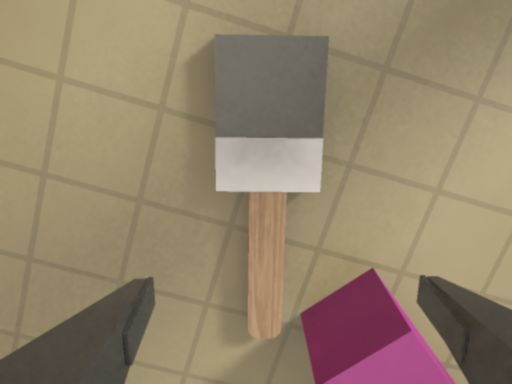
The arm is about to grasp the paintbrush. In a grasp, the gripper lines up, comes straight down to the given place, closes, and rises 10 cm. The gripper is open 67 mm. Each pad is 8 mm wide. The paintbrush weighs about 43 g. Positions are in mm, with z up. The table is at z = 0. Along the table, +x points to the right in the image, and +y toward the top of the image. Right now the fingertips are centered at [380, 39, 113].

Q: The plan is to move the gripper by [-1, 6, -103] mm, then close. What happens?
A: It's held firmly, and lifts cleanly.
